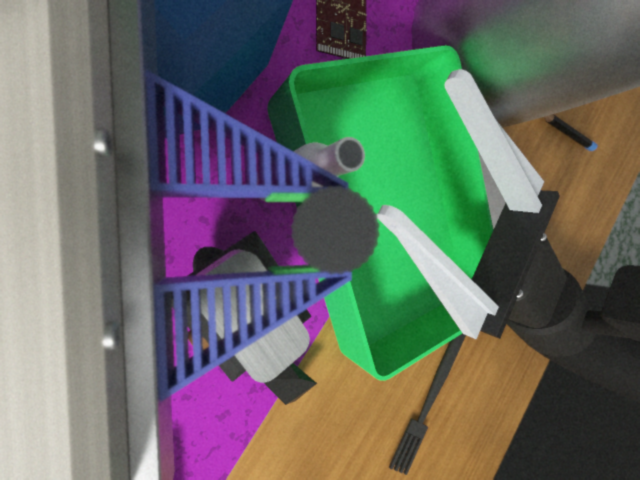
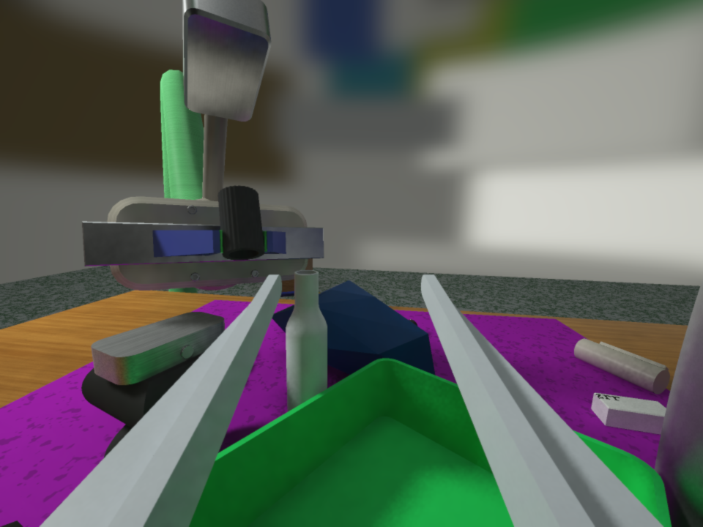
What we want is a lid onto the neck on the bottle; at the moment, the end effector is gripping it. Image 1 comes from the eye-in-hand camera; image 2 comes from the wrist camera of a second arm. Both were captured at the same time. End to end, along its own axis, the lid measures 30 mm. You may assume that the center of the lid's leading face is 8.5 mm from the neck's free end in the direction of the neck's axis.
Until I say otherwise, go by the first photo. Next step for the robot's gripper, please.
Swing the lid's rear end 7.2° down in the image and 24.7° farther from the camera, pivoting on its leading end. Shift the lid 22.9 mm up in the image and 16.5 mm farther from the camera. Then push it straight on.
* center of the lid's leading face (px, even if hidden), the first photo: [332, 232]
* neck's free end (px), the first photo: [350, 154]
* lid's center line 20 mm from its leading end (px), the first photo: [334, 231]
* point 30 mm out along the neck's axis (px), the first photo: [411, 130]
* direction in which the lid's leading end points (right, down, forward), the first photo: [0.01, -0.01, 1.00]
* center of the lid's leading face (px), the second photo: [244, 254]
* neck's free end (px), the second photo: [306, 272]
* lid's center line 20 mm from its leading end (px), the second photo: [240, 214]
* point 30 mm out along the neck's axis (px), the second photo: [306, 208]
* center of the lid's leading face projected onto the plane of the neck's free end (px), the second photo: [244, 272]
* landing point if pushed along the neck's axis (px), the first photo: [320, 231]
